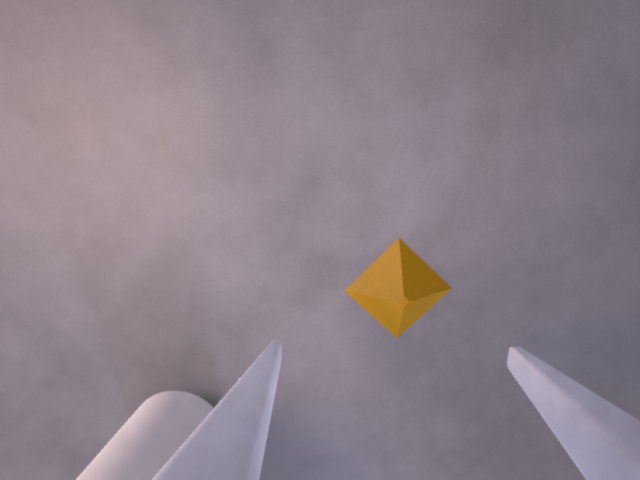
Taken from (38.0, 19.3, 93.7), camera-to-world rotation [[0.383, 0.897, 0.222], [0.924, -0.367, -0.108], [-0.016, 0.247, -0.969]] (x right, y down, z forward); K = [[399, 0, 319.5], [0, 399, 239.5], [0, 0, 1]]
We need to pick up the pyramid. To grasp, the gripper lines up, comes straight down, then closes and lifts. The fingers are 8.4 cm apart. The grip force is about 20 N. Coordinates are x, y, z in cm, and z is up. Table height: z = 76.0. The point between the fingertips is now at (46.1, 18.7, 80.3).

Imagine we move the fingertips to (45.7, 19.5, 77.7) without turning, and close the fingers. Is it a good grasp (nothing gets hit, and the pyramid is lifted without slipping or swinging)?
No.

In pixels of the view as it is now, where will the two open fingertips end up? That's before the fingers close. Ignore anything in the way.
(300, 304) and (495, 309)

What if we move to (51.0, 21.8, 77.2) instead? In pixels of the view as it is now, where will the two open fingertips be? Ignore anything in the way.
(390, 379) and (570, 384)

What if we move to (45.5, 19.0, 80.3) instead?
(280, 334) and (509, 340)

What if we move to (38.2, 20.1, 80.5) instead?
(220, 130) and (484, 136)

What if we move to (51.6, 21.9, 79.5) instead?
(406, 423) and (609, 429)

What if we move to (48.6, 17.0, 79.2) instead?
(270, 398) and (471, 403)

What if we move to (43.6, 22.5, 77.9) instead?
(346, 236) and (552, 241)
